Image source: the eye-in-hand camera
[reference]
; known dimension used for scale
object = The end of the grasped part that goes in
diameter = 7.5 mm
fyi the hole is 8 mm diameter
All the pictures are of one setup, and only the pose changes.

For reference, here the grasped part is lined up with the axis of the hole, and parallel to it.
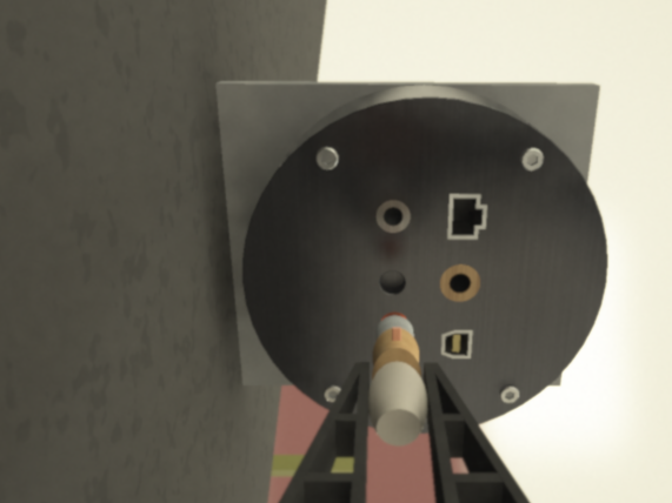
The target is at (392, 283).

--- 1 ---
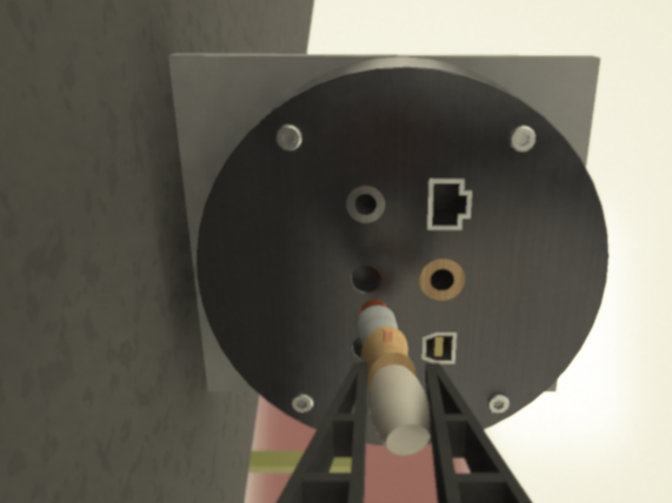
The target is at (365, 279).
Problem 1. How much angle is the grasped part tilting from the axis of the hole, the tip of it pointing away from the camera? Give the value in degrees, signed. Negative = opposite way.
-9
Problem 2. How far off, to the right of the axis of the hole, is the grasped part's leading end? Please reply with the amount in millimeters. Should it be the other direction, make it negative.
2
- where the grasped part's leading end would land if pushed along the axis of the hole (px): (373, 296)

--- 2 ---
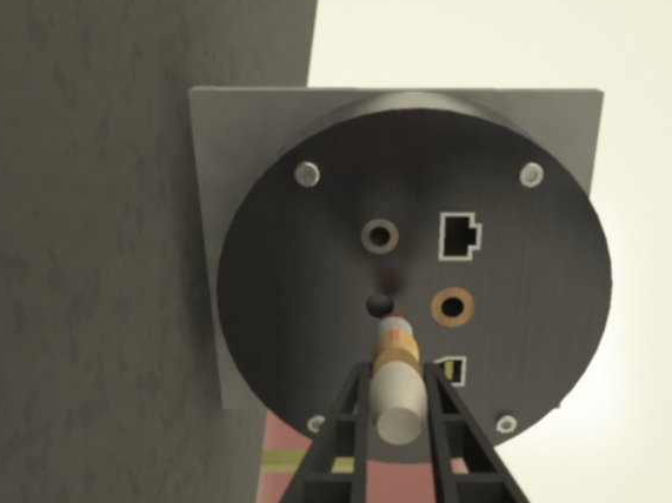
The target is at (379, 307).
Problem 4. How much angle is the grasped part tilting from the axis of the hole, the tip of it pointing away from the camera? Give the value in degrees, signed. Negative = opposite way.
2
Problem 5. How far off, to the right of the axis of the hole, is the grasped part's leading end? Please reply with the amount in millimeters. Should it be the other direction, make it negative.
4
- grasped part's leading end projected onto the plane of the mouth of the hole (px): (392, 306)

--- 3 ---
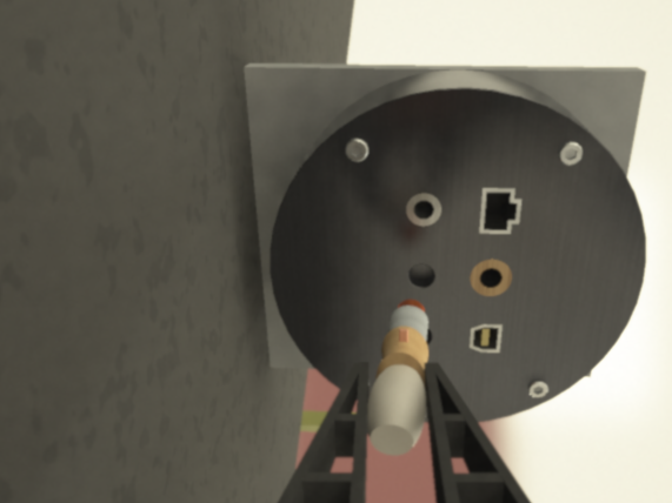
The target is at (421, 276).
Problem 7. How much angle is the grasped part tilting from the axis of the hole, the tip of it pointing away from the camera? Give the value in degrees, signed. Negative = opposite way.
-6
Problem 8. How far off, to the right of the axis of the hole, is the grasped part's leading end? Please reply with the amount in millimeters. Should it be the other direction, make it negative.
-3
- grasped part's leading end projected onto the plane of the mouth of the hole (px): (411, 268)

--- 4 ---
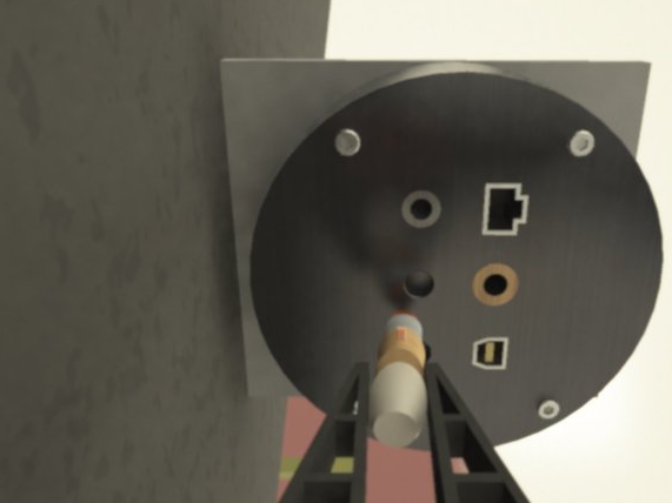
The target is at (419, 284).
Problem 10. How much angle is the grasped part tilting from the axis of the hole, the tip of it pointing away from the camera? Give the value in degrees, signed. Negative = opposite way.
-1
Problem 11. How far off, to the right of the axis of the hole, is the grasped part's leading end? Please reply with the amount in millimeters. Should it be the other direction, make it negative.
-5
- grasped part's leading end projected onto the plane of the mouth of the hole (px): (403, 310)

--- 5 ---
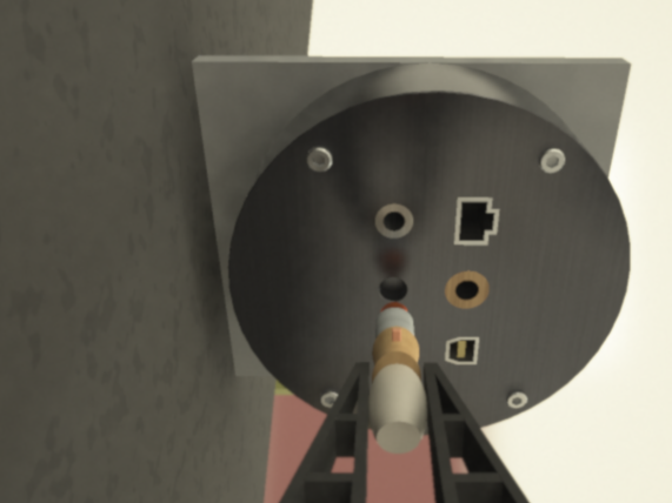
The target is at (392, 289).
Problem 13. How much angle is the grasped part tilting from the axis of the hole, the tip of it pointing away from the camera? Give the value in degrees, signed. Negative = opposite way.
0
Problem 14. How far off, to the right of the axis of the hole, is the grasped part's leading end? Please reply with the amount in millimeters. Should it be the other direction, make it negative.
0
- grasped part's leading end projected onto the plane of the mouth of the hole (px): (393, 289)

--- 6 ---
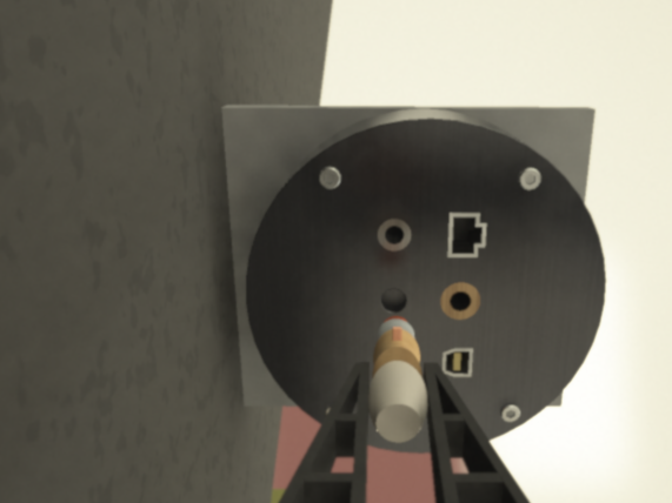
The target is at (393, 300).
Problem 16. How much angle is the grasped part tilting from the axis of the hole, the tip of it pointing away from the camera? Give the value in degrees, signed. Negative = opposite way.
0
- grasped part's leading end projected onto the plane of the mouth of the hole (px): (393, 290)

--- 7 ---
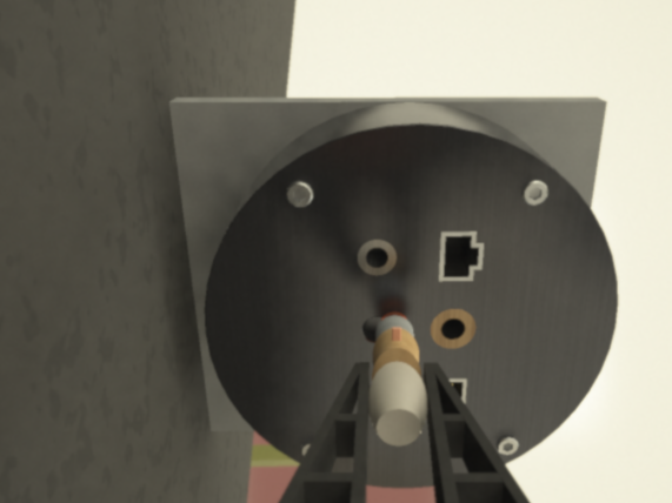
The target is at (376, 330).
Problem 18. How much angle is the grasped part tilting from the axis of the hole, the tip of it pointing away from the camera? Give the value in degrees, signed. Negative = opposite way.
2
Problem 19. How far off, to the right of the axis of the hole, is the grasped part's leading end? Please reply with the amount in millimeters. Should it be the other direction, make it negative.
5
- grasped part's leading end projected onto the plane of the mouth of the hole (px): (393, 320)
